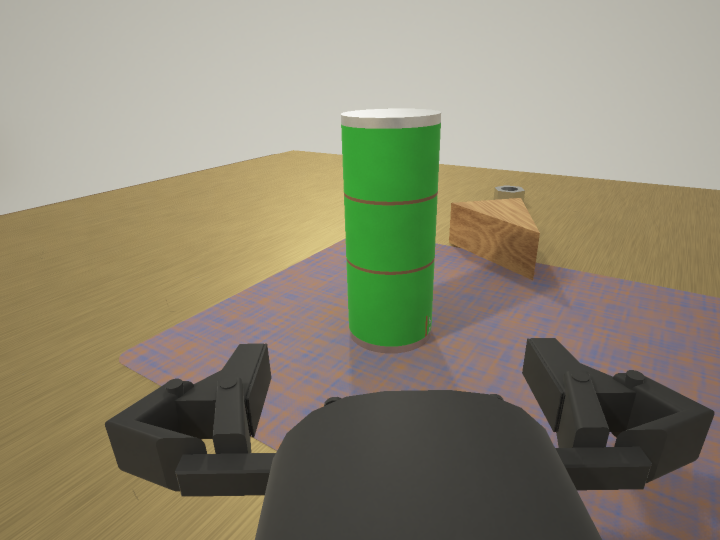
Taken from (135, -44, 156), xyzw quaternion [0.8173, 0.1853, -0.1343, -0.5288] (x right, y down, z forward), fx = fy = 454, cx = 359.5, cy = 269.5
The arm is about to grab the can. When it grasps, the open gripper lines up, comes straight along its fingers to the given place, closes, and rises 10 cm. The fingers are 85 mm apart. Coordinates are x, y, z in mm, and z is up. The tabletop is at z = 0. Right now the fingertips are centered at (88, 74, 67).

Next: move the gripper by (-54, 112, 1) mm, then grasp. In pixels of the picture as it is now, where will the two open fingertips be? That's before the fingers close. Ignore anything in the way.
(310, 233) and (456, 230)

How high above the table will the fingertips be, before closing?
68 mm

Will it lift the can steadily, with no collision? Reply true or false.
true

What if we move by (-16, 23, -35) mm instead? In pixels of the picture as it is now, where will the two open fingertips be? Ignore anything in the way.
(279, 392) and (481, 388)
